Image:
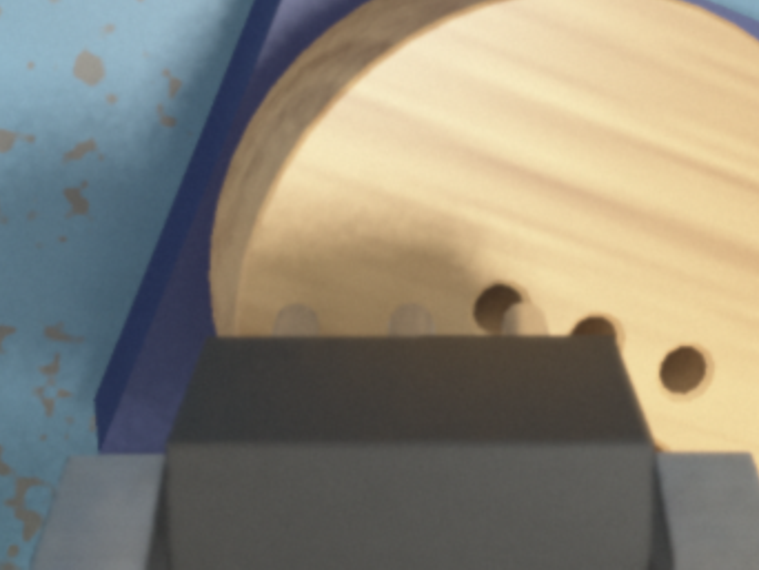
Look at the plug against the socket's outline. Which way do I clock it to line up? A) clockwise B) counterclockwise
A

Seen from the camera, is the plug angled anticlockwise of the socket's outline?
Yes

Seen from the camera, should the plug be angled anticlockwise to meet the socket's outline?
No

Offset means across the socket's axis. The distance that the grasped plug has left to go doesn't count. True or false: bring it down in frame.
True

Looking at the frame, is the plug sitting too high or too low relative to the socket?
Too high

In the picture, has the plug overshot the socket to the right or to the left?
It has overshot to the left.

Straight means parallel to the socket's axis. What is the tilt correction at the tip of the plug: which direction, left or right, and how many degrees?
Left, 13.5°

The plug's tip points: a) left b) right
b

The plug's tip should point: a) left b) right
a

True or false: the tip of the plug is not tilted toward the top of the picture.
True
